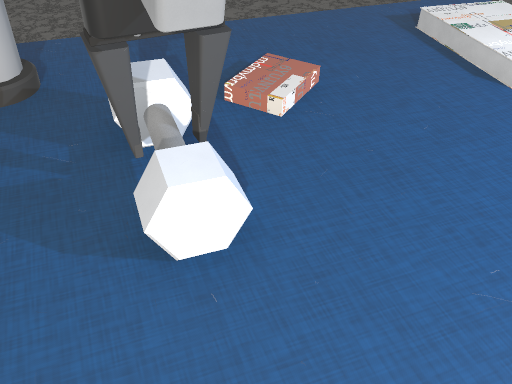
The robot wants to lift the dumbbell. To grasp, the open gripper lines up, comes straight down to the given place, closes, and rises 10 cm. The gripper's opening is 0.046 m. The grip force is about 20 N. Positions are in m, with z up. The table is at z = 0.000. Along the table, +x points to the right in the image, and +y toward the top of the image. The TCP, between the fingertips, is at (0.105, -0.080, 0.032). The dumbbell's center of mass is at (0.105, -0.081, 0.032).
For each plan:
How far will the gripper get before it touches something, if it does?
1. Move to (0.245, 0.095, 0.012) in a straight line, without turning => About 0.012 m
